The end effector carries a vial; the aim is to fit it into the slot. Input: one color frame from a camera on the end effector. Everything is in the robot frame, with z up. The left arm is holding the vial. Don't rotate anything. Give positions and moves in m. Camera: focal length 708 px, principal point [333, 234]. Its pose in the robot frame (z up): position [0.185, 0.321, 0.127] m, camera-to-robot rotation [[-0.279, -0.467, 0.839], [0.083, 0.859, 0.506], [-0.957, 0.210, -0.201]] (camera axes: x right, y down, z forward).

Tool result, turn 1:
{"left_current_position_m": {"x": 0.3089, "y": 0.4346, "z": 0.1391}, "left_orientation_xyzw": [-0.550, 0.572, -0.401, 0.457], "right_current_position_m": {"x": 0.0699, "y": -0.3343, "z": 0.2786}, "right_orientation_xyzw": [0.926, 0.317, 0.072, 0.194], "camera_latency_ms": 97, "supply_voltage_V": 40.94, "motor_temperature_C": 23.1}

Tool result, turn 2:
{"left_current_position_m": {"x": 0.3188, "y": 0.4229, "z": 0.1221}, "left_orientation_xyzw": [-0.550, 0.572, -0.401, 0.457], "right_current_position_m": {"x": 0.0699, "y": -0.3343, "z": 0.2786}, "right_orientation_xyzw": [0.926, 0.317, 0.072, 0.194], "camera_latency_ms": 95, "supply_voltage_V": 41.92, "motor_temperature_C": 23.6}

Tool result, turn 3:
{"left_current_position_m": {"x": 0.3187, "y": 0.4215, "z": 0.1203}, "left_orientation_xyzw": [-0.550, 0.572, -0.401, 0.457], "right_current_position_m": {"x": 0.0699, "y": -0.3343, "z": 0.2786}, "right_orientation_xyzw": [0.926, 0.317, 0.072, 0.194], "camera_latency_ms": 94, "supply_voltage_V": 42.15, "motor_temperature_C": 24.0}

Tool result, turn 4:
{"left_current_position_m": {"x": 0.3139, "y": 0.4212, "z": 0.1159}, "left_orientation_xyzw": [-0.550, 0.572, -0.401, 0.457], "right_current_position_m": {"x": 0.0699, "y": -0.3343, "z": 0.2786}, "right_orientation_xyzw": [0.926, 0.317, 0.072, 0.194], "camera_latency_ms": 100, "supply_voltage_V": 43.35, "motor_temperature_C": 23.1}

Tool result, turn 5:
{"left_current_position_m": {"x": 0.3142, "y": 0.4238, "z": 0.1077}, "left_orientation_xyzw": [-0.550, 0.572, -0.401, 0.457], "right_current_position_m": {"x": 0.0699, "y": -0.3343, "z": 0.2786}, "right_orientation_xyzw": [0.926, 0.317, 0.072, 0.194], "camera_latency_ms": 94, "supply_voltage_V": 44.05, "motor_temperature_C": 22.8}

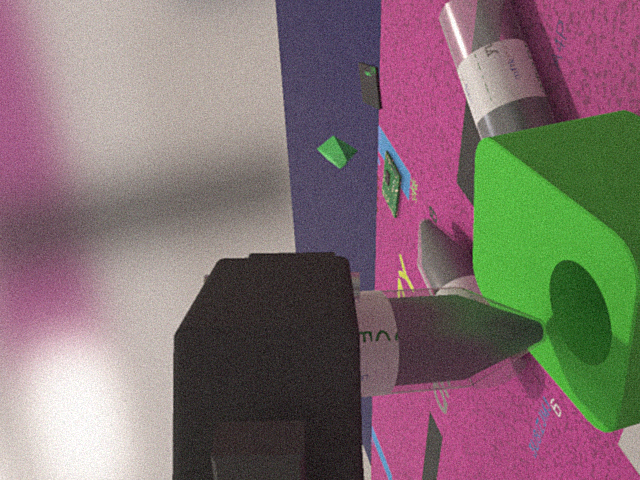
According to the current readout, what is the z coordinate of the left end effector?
0.1077 m
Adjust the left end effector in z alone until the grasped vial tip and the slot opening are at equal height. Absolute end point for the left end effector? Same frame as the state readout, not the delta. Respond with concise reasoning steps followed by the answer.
Now at {"x": 0.3142, "y": 0.4238, "z": 0.1077}
Move by {"x": 0.0000, "y": 0.0000, "z": -0.0024}
x: 0.3142 + 0.0000 = 0.3142
y: 0.4238 + 0.0000 = 0.4238
z: 0.1077 - 0.0024 = 0.1053
Answer: {"x": 0.3142, "y": 0.4238, "z": 0.1053}
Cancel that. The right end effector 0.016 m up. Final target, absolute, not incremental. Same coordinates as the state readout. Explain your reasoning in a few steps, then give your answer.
Now at {"x": 0.0699, "y": -0.3343, "z": 0.2786}
Move by {"x": 0.0000, "y": 0.0000, "z": 0.0160}
x: 0.0699 + 0.0000 = 0.0699
y: -0.3343 + 0.0000 = -0.3343
z: 0.2786 + 0.0160 = 0.2946
Answer: {"x": 0.0699, "y": -0.3343, "z": 0.2946}
